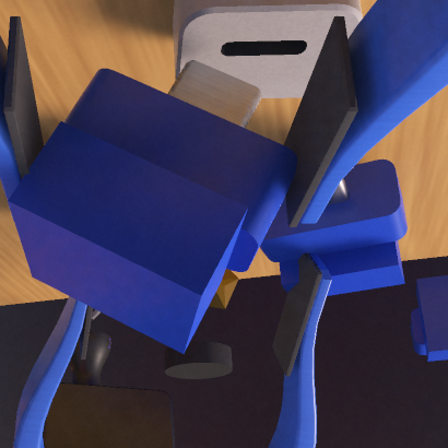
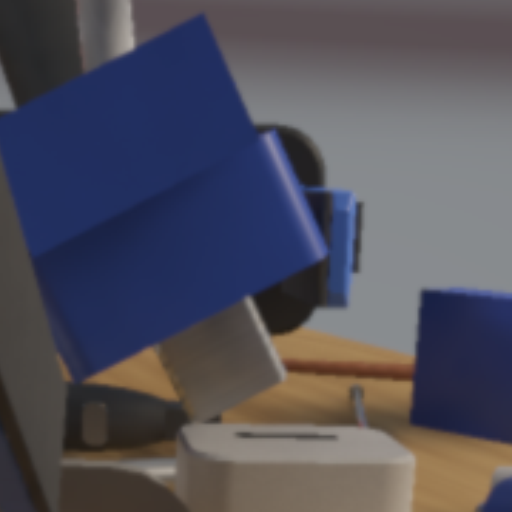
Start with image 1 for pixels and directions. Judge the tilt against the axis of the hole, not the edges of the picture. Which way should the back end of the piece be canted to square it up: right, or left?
It should be canted right.

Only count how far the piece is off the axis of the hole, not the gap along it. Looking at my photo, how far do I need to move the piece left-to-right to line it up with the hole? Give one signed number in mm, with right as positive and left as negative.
+8.7 mm

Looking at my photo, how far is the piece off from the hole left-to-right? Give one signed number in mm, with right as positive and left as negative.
-8.7 mm

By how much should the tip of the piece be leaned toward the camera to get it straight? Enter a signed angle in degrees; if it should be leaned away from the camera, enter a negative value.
7°

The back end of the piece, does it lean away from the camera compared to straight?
No
